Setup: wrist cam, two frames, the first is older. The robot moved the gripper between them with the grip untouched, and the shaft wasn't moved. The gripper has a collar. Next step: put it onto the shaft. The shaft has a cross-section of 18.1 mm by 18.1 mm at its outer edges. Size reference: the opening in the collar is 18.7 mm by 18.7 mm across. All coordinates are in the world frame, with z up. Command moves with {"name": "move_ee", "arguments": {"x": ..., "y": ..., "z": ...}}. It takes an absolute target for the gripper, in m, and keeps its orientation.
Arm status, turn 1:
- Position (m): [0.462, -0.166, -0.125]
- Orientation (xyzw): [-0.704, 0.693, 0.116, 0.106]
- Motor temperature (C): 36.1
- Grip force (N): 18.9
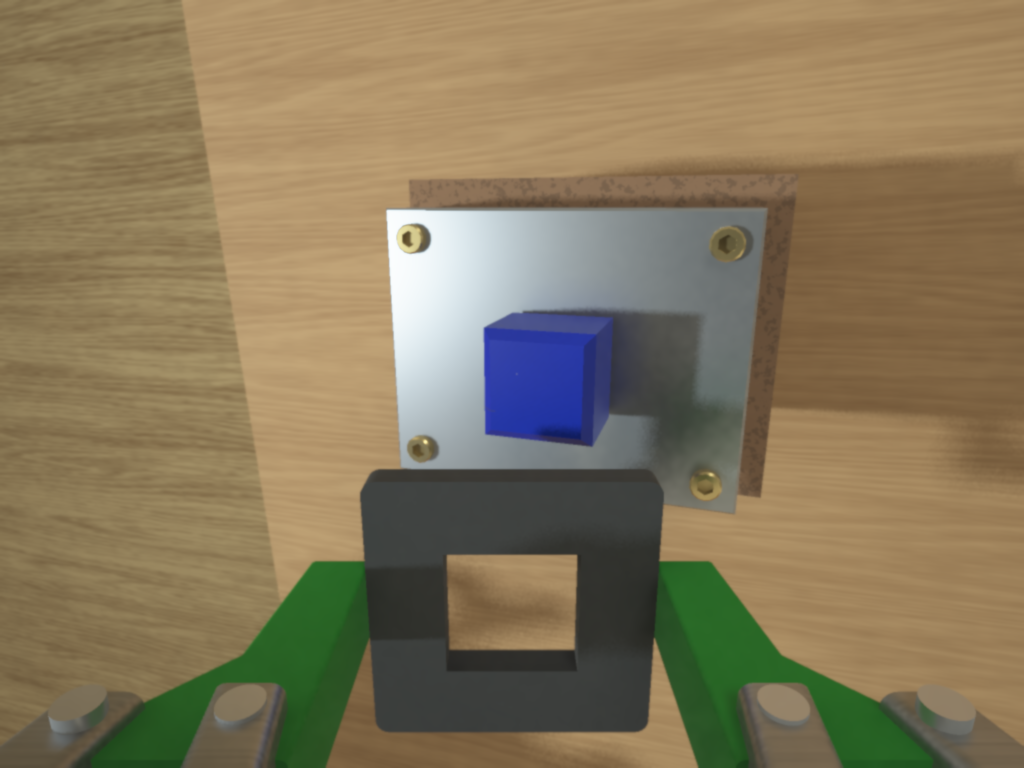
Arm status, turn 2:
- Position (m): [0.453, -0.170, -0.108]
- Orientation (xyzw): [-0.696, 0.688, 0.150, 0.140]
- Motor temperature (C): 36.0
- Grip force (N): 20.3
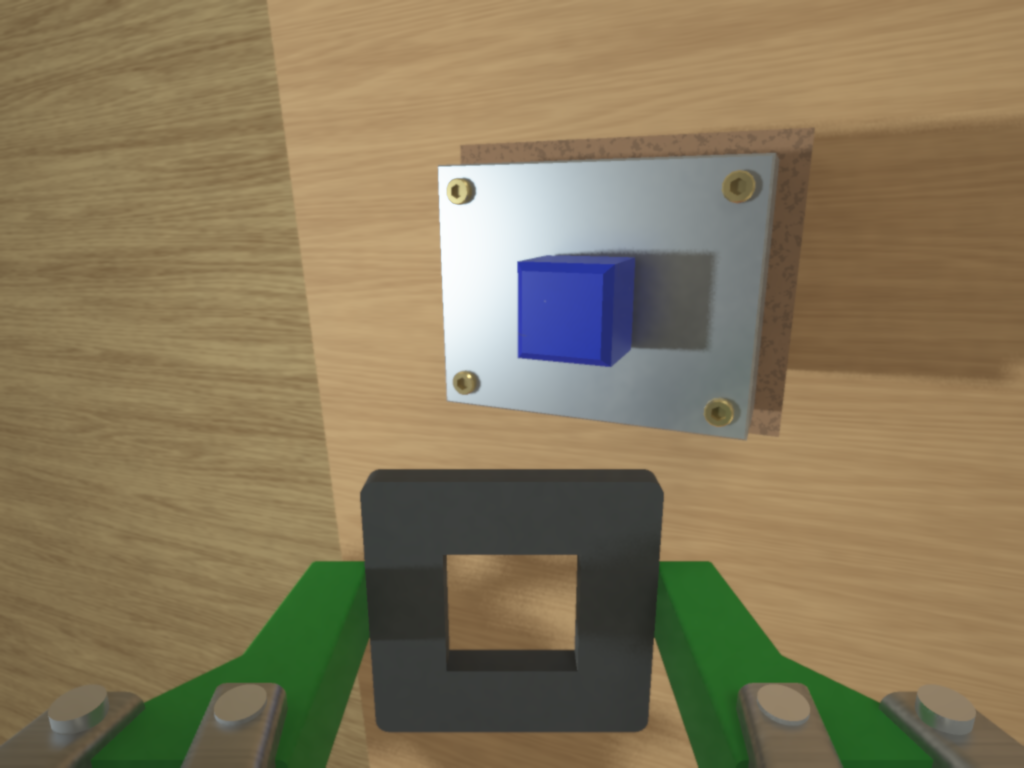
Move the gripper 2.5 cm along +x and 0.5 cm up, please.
{"name": "move_ee", "arguments": {"x": 0.478, "y": -0.170, "z": -0.103}}
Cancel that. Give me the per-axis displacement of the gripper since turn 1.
[-0.009, -0.004, 0.017]
